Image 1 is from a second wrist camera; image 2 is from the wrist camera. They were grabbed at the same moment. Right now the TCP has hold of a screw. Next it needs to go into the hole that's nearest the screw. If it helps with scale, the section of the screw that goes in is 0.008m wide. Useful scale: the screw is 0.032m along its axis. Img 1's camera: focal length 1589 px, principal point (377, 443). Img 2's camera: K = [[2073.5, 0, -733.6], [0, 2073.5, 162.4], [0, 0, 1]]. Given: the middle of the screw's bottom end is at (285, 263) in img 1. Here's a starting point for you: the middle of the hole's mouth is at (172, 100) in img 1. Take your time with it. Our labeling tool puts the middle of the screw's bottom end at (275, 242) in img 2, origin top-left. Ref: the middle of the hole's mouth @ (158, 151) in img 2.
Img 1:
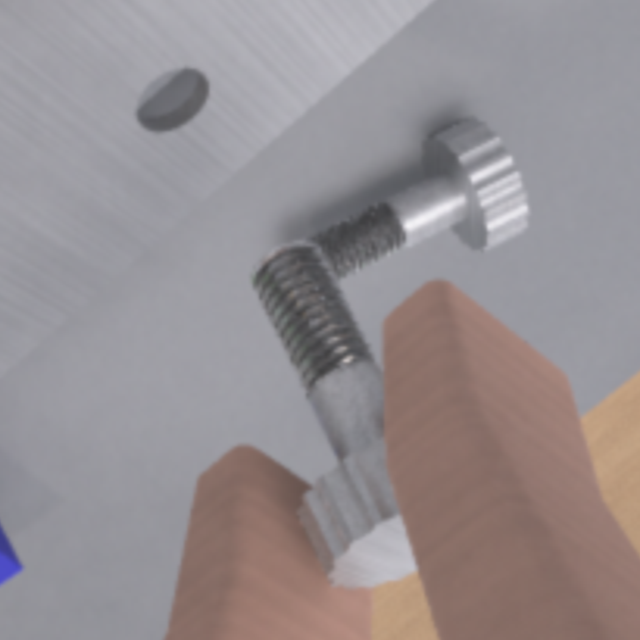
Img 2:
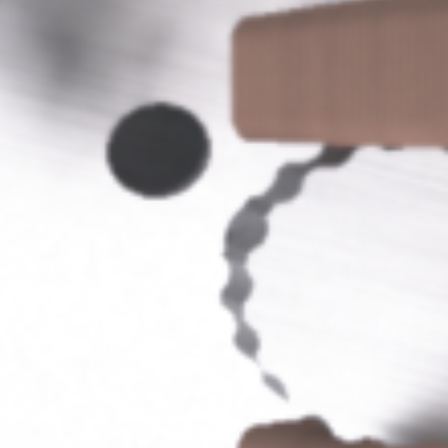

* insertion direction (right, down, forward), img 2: [0.20, -0.22, 0.96]
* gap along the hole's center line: 27.8 mm

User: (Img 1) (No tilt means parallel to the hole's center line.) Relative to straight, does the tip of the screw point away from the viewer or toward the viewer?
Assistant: toward

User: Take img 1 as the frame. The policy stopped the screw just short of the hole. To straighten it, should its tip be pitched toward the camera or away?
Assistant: Its tip should be pitched away from the camera.
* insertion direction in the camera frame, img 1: [-0.51, -0.74, 0.44]

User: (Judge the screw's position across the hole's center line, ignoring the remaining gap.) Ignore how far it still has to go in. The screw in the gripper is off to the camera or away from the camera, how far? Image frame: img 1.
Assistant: To the camera, 3.1 mm.

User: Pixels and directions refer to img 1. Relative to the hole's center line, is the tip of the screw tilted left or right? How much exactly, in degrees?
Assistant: right, 7.5 degrees

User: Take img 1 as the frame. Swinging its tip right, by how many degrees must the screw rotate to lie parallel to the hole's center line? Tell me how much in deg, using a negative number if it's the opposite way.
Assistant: -7.5
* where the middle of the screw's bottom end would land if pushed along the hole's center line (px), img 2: (192, 163)
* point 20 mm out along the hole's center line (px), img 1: (259, 224)
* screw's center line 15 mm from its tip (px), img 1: (346, 386)
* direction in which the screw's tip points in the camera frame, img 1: [-0.42, -0.83, 0.36]
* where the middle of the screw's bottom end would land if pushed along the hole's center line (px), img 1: (160, 85)

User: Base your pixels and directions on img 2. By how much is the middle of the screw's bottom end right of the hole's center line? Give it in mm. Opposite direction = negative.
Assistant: 2.9

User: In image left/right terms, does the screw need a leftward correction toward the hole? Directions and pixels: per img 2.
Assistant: Yes
